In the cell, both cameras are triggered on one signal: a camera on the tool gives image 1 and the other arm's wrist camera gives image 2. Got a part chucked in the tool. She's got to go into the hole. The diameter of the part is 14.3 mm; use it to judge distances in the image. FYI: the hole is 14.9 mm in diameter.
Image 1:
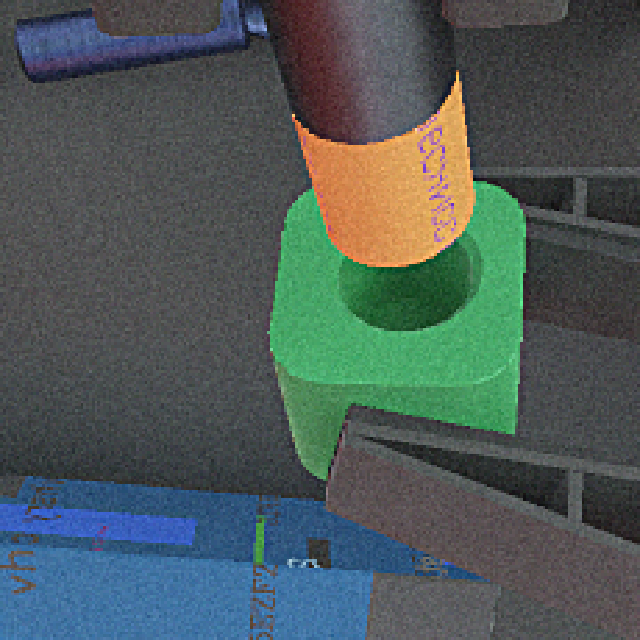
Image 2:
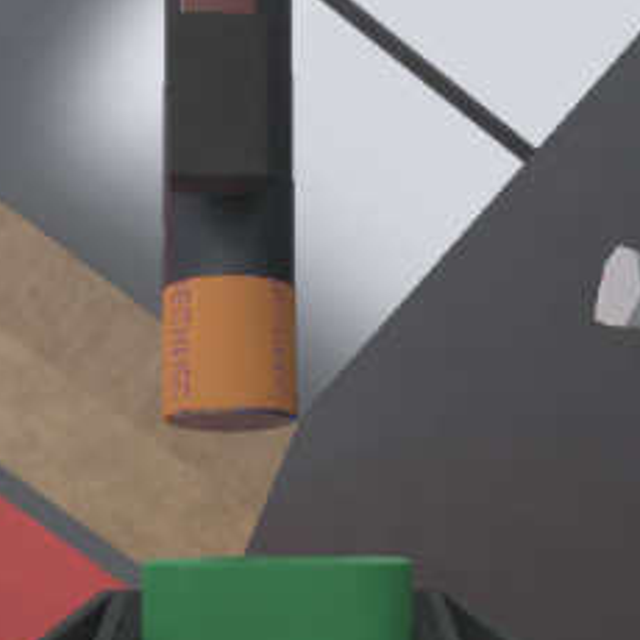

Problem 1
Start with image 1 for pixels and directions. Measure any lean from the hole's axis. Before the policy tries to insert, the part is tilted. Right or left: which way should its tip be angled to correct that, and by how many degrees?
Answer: Left, 5.8 degrees

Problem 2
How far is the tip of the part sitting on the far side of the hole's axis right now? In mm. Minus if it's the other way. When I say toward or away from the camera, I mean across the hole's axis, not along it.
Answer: -6.1

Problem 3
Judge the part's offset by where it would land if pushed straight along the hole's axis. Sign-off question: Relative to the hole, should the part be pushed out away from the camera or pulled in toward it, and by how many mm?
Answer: Out away from the camera, 6.1 mm
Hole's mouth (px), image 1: (404, 269)
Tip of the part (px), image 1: (399, 209)
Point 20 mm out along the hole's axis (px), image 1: (393, 114)
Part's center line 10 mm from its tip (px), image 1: (380, 122)
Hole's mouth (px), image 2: (287, 559)
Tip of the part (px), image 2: (230, 422)
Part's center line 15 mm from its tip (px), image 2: (229, 285)
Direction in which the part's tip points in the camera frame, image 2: [0.01, 0.99, -0.16]
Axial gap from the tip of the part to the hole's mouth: 14.6 mm
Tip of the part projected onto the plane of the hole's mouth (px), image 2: (230, 560)
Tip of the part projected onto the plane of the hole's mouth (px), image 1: (407, 314)

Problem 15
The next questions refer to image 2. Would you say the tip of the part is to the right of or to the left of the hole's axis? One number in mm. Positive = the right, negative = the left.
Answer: -6.0

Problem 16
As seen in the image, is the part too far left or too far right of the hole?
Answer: Too far left
